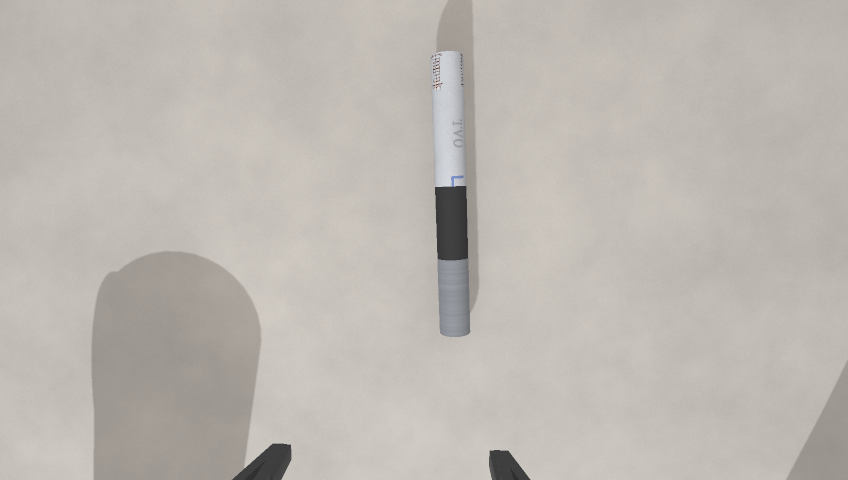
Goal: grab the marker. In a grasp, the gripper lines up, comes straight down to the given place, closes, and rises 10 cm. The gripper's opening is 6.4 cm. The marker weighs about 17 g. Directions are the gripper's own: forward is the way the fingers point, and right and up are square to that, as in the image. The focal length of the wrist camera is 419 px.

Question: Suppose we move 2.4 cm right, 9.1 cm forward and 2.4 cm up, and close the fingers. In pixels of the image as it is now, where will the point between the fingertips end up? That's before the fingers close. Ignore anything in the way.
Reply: (452, 305)

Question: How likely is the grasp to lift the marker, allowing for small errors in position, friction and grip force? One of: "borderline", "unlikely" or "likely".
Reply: likely

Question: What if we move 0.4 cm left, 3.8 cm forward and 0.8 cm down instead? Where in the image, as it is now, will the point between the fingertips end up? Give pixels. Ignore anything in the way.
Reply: (388, 415)

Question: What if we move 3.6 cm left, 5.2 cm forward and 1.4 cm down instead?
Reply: (319, 407)

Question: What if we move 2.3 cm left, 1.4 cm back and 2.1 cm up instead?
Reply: (305, 416)
